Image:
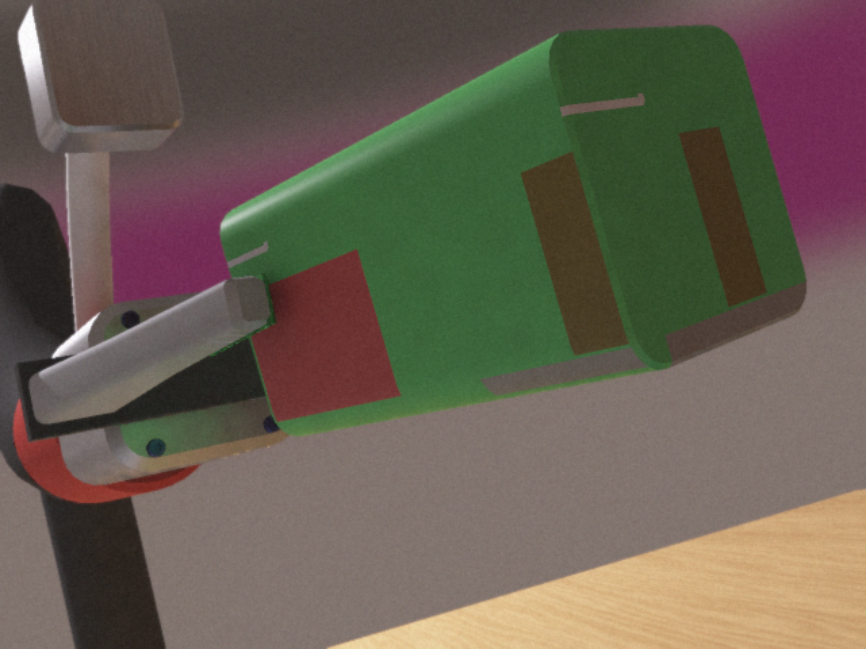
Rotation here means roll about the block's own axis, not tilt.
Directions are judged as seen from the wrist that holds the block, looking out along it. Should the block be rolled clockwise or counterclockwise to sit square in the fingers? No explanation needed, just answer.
Counterclockwise
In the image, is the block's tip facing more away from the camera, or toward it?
Toward
